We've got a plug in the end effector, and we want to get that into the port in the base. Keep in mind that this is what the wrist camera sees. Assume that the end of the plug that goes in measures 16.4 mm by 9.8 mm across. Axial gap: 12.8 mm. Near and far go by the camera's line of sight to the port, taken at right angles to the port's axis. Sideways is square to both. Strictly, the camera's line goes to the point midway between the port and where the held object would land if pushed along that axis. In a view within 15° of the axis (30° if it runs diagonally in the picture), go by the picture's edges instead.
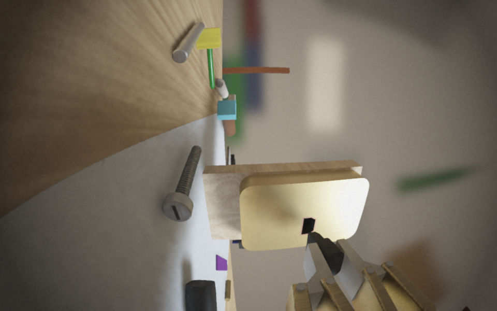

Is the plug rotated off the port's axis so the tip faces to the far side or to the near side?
Far side
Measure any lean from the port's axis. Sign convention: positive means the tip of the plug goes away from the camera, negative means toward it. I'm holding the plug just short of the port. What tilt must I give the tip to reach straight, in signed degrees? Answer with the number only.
-8
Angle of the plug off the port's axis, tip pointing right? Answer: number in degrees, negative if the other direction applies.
-11
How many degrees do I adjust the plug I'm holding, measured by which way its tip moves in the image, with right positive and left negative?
11°
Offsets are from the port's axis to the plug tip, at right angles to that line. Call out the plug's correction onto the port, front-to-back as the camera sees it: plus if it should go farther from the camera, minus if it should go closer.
-4.0 mm
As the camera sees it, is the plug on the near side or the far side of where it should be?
the far side
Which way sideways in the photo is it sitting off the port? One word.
left
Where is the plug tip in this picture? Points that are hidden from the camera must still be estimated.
(312, 240)
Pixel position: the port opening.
(308, 226)
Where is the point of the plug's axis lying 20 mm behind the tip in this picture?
(325, 255)
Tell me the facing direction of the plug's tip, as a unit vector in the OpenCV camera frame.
[-0.13, -0.10, 0.99]
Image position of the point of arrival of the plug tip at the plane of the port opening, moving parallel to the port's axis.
(307, 230)
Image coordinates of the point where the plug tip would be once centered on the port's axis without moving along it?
(313, 236)
